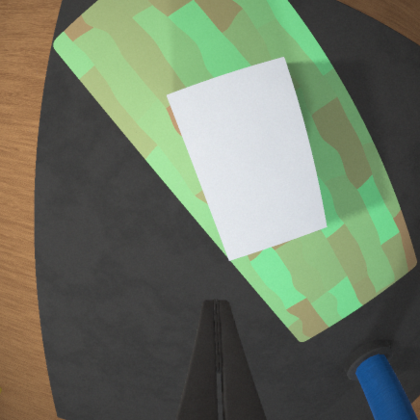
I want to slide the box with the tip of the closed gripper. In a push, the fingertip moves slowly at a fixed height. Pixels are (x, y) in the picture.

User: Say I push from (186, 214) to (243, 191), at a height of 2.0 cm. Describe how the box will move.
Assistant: It slides, and turns counterclockwise by about 20° (seen from above).
